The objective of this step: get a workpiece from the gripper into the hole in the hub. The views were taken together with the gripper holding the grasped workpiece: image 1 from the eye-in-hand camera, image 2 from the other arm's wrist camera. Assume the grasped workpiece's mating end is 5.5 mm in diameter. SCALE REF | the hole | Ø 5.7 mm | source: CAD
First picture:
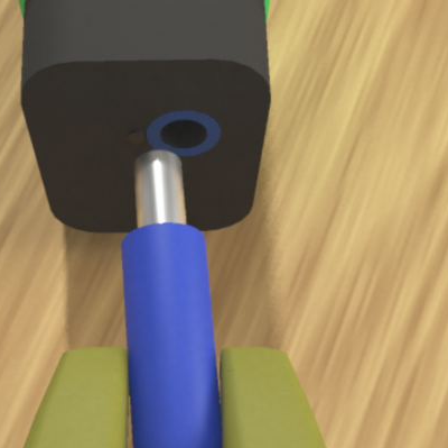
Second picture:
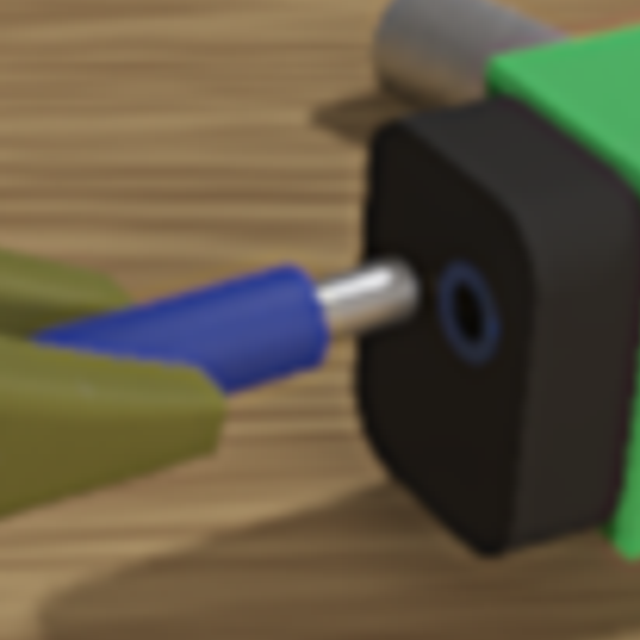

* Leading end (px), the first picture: [156, 158]
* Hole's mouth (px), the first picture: [183, 134]
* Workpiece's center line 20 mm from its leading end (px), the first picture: [168, 318]
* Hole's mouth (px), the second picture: [468, 312]
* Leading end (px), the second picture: [404, 286]
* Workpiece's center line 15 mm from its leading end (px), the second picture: [259, 329]
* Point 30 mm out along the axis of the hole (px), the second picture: [165, 393]
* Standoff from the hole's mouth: 5 mm
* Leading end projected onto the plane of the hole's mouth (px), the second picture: [450, 275]
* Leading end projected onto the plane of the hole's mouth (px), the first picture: [156, 123]
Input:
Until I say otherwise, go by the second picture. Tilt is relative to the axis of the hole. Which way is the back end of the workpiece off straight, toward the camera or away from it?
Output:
Toward the camera, by 3°.
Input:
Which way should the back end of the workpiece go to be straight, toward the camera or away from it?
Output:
Away from the camera, by 3°.
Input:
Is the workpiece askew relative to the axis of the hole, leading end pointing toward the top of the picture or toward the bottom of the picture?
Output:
Up
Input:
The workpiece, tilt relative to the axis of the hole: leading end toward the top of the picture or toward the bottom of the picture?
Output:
Up
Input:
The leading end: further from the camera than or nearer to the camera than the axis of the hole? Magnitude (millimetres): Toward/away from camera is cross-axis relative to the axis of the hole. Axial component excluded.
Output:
1 mm further
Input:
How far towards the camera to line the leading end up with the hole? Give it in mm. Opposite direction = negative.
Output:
1
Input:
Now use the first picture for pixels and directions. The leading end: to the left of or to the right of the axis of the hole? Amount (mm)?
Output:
3 mm left
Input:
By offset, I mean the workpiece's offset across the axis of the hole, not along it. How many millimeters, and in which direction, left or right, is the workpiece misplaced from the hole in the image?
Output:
3 mm, left
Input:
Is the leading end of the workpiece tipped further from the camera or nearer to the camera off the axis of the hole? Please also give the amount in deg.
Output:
0 degrees
